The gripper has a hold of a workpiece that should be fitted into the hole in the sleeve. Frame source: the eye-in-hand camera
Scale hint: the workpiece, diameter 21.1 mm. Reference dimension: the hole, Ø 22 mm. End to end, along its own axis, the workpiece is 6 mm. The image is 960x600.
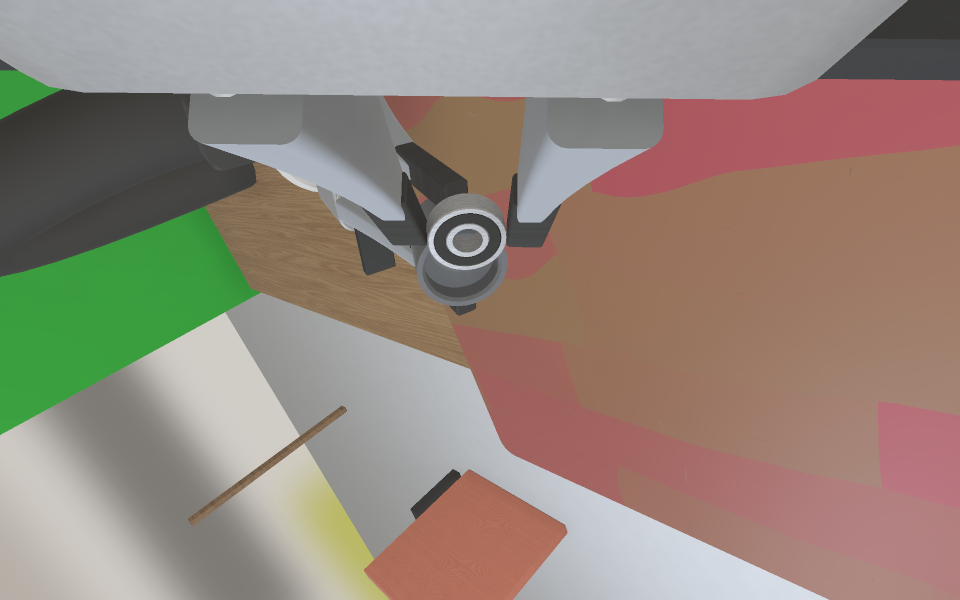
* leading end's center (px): (465, 226)
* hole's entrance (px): (463, 268)
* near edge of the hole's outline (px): (451, 238)
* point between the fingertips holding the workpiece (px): (466, 233)
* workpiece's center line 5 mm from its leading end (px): (467, 237)
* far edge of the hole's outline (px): (473, 296)
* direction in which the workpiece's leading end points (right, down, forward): [-0.12, -0.72, 0.68]
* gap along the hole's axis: 3.3 mm
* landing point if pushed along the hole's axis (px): (463, 220)
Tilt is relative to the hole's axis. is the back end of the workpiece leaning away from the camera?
yes
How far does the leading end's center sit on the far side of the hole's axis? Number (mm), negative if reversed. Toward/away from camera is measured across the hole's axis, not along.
-15.1
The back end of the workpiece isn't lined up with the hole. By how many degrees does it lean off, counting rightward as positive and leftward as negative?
-7.6°
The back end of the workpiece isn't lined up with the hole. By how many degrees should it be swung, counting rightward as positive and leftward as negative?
+7.6°
